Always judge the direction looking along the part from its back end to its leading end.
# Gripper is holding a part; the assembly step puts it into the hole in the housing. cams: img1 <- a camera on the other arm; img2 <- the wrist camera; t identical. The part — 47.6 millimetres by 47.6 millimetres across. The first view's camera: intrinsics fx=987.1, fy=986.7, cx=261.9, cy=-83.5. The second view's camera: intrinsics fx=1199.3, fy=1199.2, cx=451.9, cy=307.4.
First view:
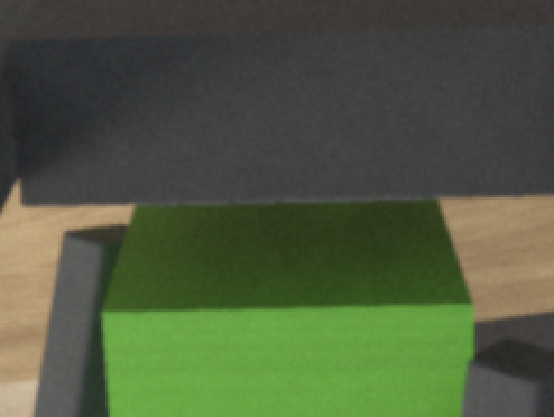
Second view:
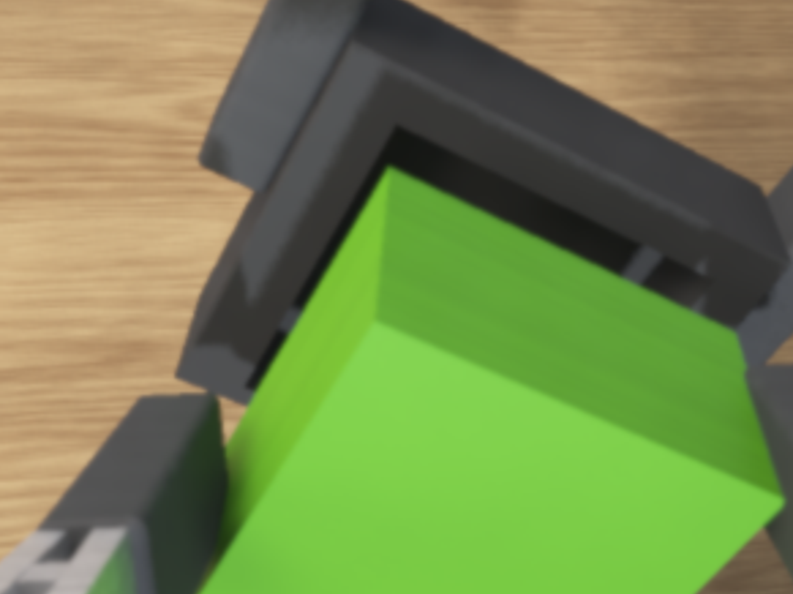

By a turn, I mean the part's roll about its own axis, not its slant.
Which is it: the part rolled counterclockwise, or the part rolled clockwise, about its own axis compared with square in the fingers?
clockwise
